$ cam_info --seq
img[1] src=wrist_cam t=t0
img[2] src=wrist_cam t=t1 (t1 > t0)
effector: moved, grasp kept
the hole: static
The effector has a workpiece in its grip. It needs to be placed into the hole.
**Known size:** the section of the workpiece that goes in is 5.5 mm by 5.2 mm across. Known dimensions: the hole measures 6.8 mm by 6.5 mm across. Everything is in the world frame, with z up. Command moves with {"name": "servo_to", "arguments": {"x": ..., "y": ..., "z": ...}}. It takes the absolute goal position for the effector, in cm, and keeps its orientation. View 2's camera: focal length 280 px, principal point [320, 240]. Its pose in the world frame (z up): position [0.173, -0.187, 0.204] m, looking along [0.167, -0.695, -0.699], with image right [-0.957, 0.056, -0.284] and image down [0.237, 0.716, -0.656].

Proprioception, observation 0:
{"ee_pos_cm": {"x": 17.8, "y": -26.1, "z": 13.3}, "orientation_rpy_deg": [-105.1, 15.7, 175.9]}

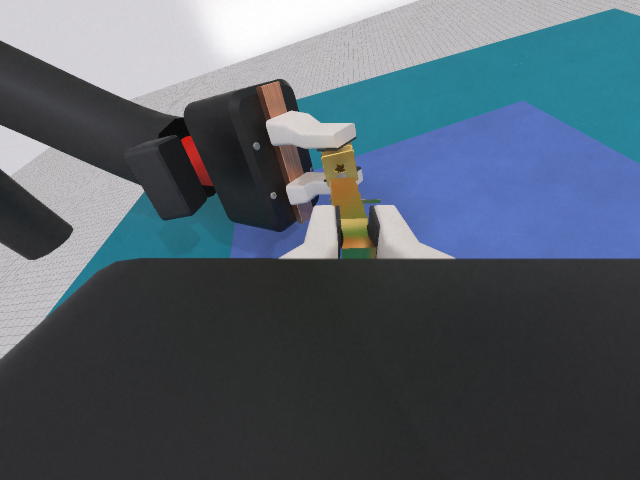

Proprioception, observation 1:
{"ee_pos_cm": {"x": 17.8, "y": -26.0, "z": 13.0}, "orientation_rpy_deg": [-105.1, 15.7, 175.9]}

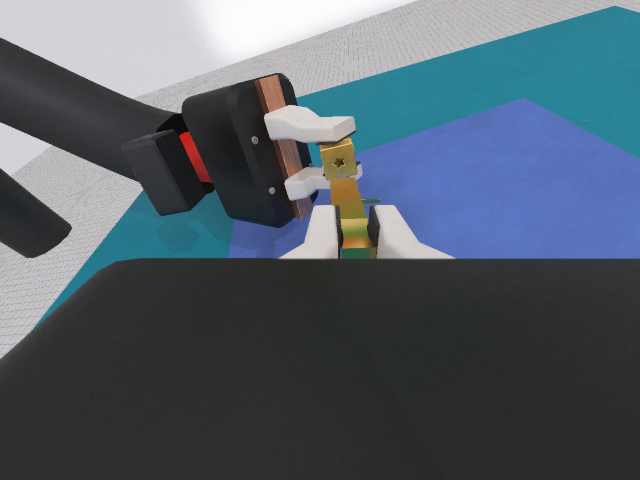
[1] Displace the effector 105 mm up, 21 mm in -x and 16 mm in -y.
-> {"name": "servo_to", "arguments": {"x": 15.7, "y": -27.6, "z": 23.5}}
